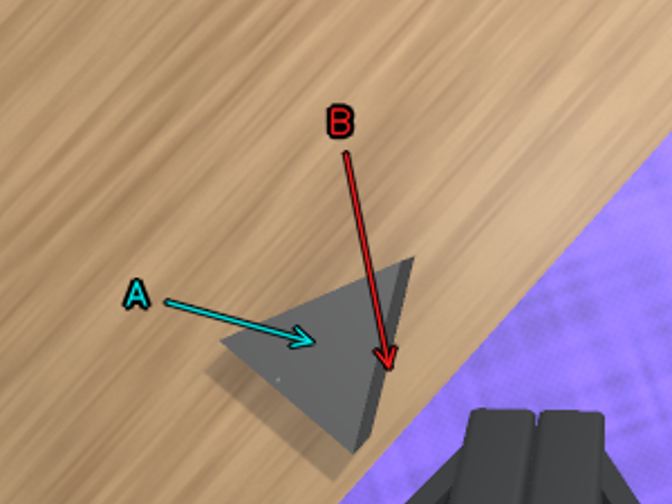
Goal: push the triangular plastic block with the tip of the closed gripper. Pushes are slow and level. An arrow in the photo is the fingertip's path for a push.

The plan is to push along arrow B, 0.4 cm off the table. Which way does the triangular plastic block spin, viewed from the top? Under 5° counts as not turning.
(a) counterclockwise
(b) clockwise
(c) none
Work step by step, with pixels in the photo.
The push goes from (345, 153) to (388, 366).
In the photo, it goes mostly down.
The center of mass is at (334, 345). Projected to the push's height, it's at (338, 343).
The push's line passes right of the center of mass.
Pushing down, right of the center of mass, turns it clockwise.
Answer: b
